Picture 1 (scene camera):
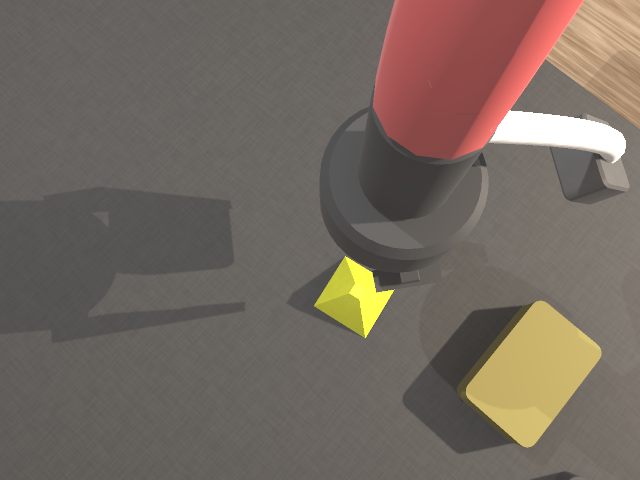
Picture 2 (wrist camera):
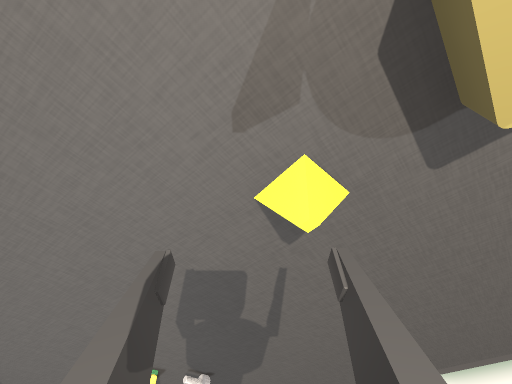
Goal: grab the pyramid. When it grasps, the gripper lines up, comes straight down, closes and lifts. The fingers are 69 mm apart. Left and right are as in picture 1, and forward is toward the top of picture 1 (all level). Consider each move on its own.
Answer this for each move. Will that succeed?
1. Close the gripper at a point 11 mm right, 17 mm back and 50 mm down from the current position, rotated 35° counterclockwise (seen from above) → No
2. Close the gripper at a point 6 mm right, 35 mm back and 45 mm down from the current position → No
